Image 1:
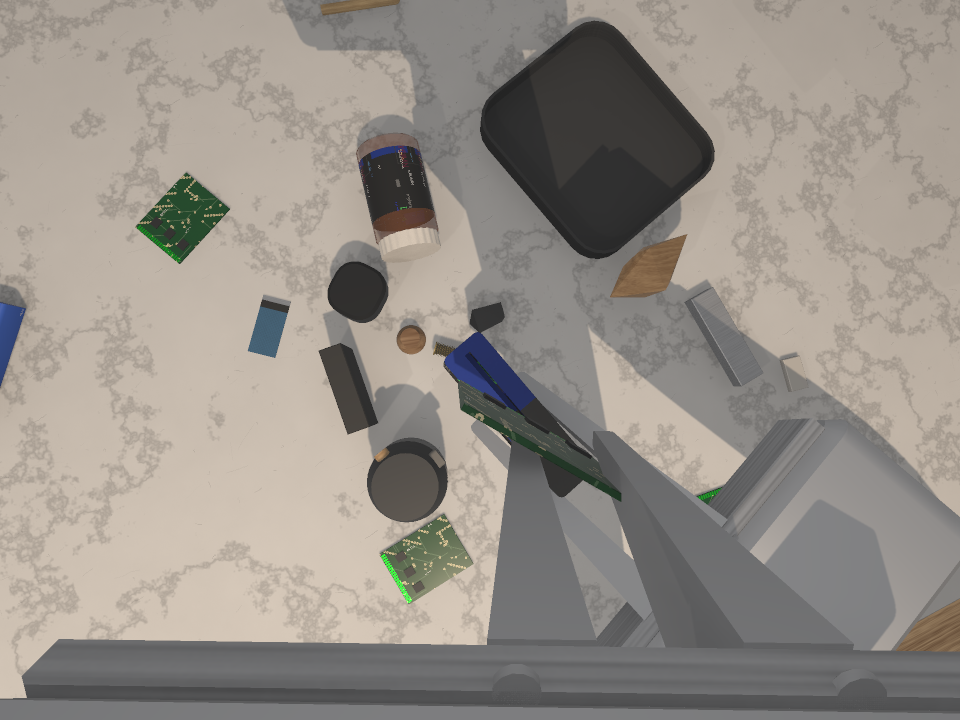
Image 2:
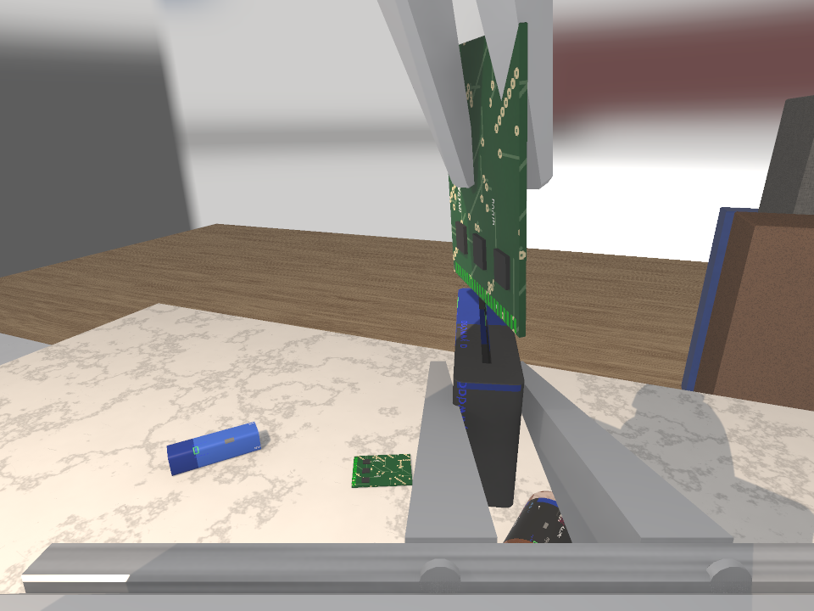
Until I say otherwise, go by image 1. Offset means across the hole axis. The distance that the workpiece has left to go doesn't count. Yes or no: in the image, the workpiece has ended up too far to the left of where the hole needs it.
No
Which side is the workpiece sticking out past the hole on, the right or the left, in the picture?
right
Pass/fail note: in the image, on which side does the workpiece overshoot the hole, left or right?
Right
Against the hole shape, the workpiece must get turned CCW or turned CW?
CW
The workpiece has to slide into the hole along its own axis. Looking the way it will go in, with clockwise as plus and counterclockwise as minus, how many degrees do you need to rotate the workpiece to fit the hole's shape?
+19°
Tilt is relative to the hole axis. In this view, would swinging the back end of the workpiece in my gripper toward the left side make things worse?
Yes
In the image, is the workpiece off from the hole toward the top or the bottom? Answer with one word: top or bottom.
bottom
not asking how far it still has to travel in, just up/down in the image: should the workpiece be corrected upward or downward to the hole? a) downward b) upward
b
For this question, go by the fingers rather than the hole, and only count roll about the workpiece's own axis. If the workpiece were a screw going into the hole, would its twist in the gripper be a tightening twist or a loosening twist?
It would be a tightening twist of 30 degrees.
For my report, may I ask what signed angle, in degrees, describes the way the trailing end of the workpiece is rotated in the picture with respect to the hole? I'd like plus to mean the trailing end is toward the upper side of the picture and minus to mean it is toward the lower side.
-5°
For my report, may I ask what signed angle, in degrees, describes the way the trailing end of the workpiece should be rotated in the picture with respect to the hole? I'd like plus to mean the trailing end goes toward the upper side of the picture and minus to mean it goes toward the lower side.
+5°
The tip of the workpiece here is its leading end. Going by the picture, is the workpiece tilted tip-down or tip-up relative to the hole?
tip-up
